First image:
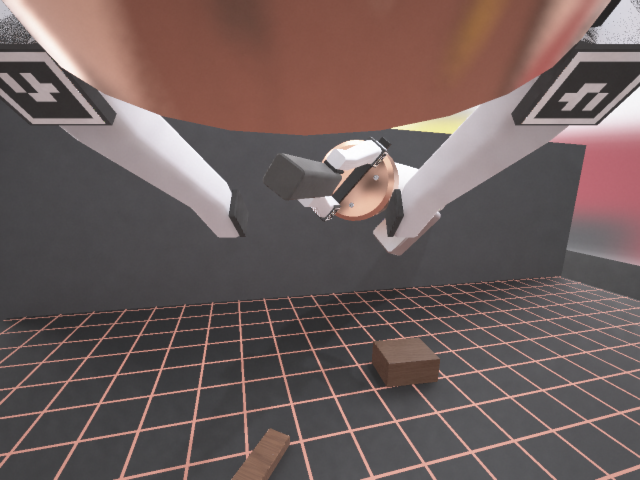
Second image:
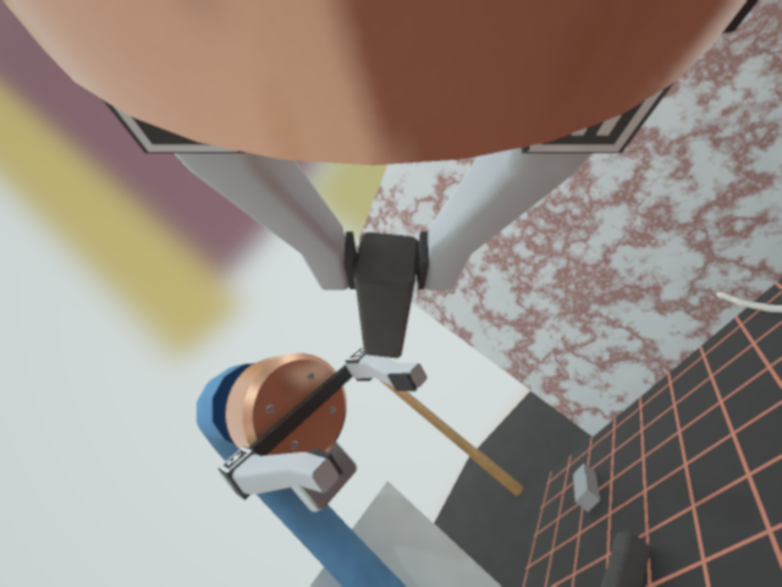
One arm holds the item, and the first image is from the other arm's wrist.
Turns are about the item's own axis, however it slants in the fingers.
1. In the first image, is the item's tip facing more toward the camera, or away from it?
Toward
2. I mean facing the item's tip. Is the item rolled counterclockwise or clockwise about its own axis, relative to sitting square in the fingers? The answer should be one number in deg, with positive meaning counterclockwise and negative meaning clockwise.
6
